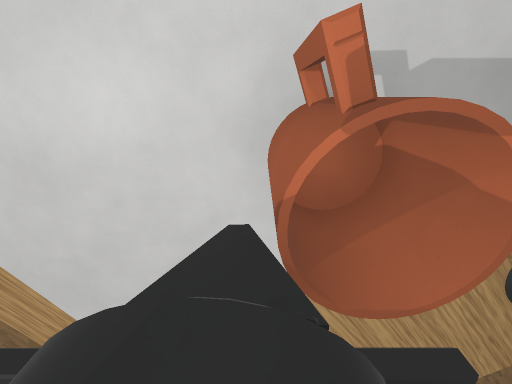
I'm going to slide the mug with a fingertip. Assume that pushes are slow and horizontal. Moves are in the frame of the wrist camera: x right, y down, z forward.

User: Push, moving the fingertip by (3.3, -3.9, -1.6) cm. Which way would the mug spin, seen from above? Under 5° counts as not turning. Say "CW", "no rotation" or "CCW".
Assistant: CW

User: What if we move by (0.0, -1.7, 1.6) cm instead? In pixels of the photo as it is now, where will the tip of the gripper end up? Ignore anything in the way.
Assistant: (241, 193)

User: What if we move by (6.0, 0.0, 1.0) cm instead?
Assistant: (357, 227)
